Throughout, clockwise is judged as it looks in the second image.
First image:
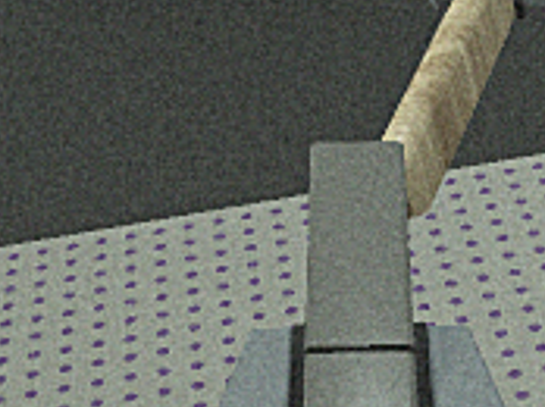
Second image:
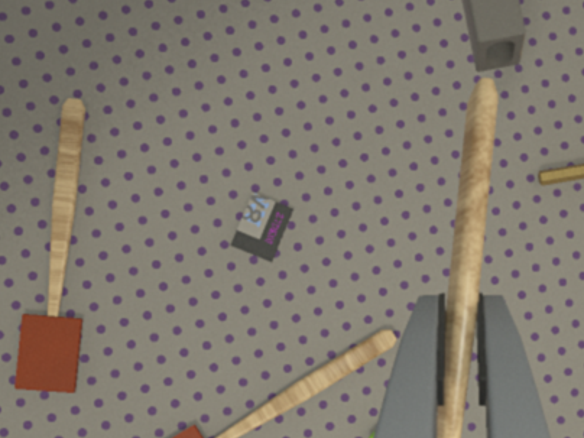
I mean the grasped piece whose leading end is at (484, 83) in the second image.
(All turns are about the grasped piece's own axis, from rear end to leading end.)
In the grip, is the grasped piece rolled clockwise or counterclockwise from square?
Clockwise
